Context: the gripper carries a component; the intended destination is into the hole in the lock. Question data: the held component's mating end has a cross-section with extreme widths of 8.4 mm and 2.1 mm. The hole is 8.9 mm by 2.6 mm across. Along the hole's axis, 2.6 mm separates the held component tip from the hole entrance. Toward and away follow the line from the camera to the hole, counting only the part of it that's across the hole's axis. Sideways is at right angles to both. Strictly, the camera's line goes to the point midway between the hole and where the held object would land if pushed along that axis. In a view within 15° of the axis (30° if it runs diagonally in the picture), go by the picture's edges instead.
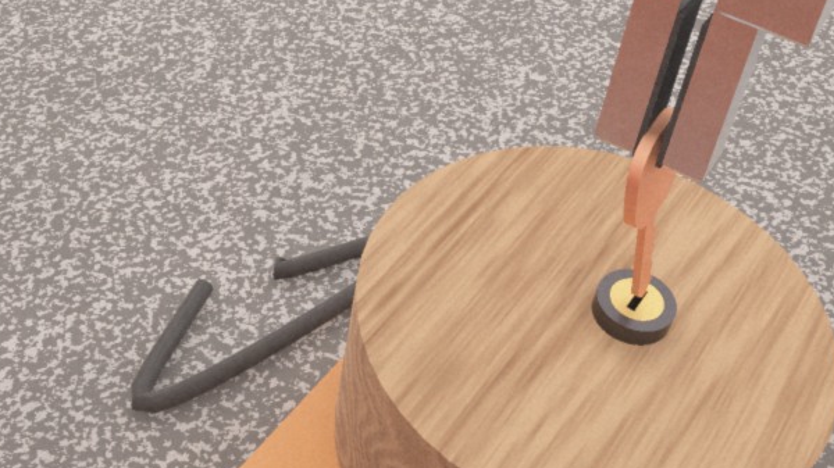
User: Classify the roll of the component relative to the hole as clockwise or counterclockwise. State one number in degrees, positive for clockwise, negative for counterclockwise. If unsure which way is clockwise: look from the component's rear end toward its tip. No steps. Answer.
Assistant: 0

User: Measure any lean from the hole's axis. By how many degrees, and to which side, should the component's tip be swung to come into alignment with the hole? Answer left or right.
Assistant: 11 degrees, left

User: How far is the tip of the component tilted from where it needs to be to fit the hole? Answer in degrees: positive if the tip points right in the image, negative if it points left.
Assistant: +11°
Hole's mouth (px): [637, 299]
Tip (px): [640, 292]
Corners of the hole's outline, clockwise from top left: [639, 287], [648, 291], [634, 311], [625, 307]
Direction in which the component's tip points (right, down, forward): [0.01, 0.73, 0.68]
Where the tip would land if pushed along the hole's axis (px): [637, 299]
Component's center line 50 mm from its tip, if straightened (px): [699, 150]
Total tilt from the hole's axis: 11 degrees
